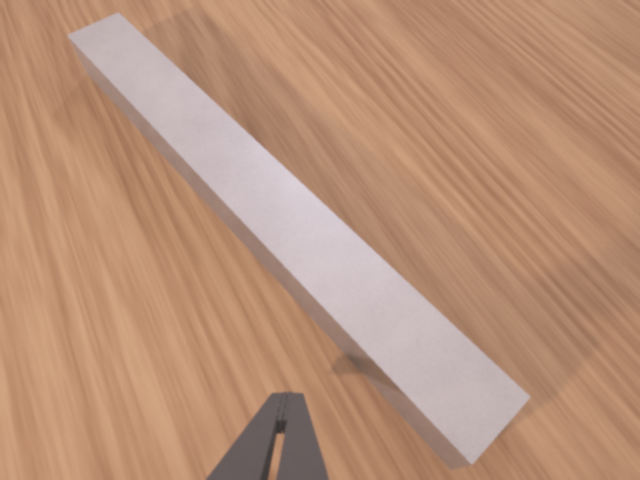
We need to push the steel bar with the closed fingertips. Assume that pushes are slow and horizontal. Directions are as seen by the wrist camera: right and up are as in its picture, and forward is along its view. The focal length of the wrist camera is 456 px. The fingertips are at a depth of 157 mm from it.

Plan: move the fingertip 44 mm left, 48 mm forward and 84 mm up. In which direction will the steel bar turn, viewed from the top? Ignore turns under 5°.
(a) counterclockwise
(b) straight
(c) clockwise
b

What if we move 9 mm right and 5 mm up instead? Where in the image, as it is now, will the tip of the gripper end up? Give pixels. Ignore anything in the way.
(312, 381)
